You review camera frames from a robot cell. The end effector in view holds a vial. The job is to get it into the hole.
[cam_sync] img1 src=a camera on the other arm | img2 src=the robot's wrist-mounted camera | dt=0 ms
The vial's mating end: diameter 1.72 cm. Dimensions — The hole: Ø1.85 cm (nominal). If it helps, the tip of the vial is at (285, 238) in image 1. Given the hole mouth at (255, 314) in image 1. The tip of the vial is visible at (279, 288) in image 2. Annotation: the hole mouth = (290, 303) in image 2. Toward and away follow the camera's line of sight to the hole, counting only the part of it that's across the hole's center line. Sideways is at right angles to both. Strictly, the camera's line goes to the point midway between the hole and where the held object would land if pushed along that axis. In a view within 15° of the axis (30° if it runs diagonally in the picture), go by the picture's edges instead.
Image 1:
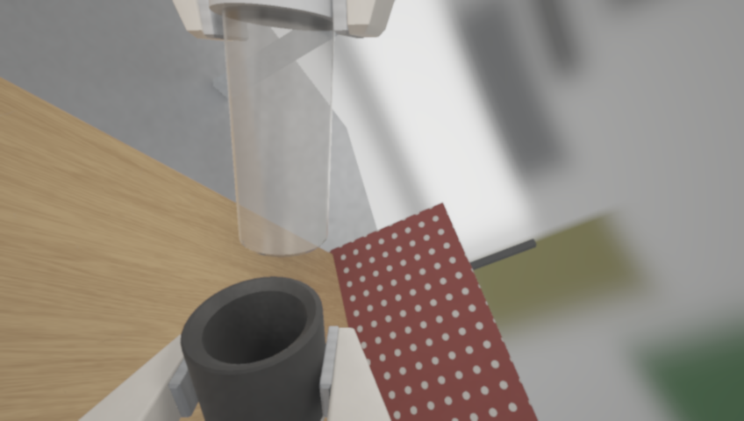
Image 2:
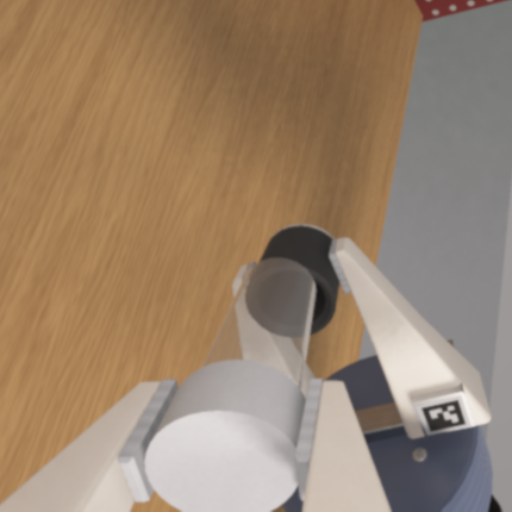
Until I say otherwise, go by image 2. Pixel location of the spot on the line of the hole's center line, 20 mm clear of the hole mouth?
(274, 355)
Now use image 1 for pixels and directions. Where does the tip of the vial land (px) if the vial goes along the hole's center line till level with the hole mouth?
(290, 278)
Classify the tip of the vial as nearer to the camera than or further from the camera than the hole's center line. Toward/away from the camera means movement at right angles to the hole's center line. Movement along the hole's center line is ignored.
Further
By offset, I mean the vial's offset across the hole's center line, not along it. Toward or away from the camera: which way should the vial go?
Toward the camera
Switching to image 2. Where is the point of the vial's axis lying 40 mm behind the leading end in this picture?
(239, 419)
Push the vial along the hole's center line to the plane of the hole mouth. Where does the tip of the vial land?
(287, 266)
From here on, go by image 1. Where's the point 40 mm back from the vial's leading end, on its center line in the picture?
(280, 10)
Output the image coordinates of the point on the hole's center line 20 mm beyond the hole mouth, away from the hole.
(236, 216)
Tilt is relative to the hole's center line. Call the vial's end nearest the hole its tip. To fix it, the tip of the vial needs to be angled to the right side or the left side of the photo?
It needs to be angled to the right side.
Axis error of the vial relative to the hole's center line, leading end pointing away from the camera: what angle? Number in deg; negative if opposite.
-1
